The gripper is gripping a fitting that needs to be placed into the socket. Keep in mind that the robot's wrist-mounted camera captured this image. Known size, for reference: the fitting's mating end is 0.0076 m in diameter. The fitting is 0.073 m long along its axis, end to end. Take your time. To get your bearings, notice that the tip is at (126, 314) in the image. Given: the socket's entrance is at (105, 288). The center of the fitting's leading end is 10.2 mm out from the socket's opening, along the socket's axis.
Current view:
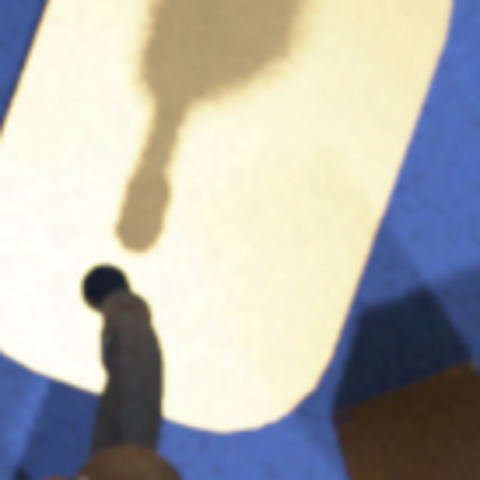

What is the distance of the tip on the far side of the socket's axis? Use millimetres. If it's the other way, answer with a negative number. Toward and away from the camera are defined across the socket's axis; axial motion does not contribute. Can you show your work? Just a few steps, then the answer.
Tip at (126, 314), socket at (105, 288)
Gap along the axis ≈ 10.2 mm
Pushed straight in, it lands at (126, 275)
Its miss has a component of 13.5 px closer to the camera
Scale that way ≈ 6.72 px/mm
Offset = 13.5 / 6.72 = 2.0 mm
Answer: -2.0
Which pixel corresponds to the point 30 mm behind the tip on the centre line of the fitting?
(127, 467)
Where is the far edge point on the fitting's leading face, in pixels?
(126, 342)
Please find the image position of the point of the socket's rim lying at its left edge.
(78, 288)
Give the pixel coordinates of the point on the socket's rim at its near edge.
(105, 261)
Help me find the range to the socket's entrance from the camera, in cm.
19.2 cm
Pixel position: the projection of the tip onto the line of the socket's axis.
(104, 329)
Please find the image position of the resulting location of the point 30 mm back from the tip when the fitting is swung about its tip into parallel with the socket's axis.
(127, 467)
